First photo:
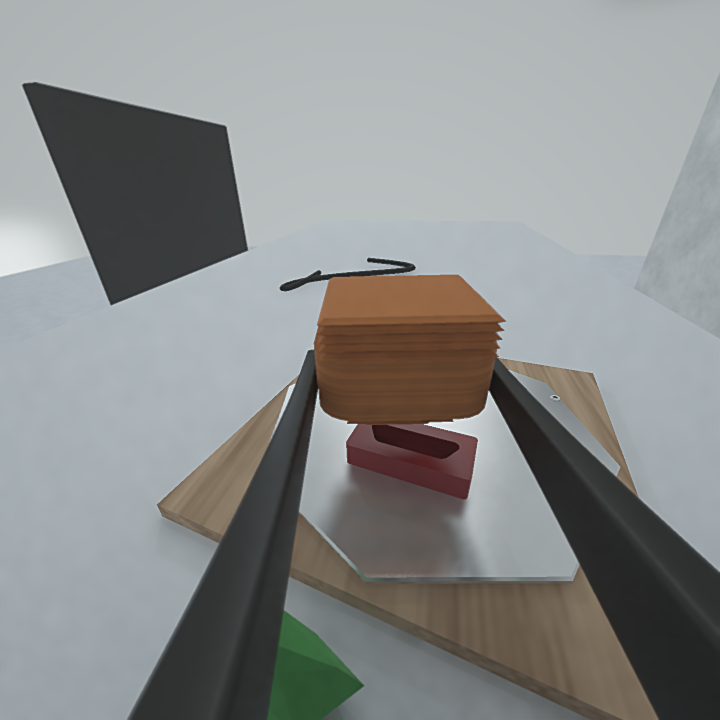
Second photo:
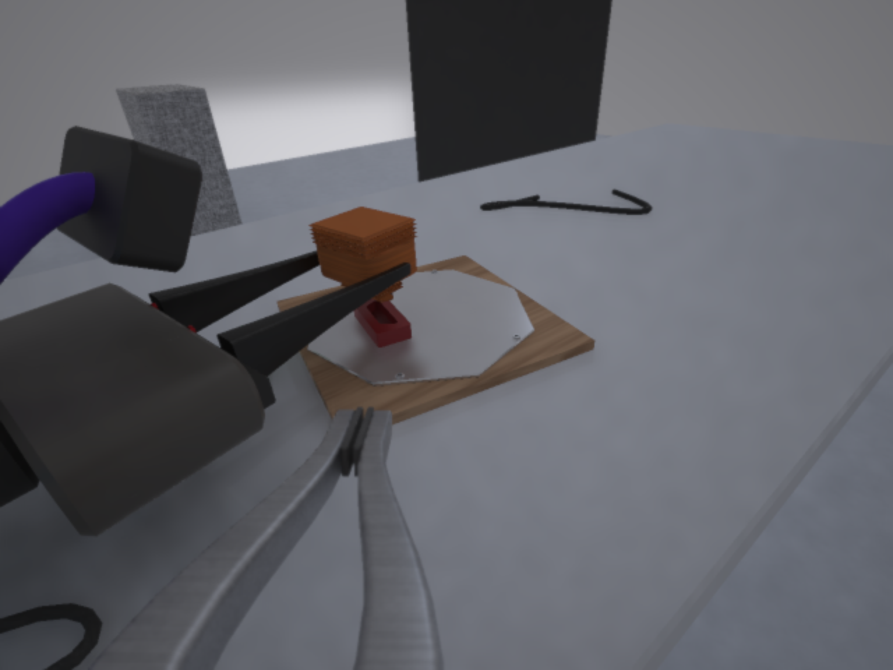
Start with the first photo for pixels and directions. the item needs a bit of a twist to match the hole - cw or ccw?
cw

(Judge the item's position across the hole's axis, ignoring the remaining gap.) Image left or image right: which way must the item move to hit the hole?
Image right
